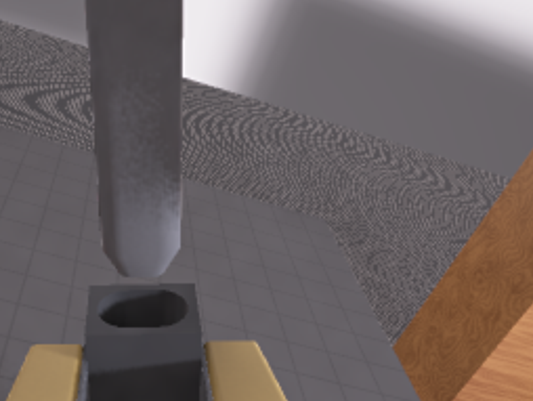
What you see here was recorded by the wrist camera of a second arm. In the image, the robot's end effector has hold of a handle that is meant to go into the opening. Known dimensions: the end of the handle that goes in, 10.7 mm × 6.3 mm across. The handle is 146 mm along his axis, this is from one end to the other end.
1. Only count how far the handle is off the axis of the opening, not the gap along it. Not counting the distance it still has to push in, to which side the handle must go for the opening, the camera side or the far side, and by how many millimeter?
To the far side, 1 mm.
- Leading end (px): (141, 269)
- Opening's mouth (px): (142, 307)
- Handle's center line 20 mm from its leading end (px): (137, 131)
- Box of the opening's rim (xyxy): [97, 289, 187, 327]
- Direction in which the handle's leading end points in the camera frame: [0.03, 0.86, 0.51]
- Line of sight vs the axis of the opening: 52 degrees
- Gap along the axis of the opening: 8 mm
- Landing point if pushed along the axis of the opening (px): (142, 312)
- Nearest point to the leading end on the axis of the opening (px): (141, 265)
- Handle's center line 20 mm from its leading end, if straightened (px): (138, 132)
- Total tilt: 0 degrees
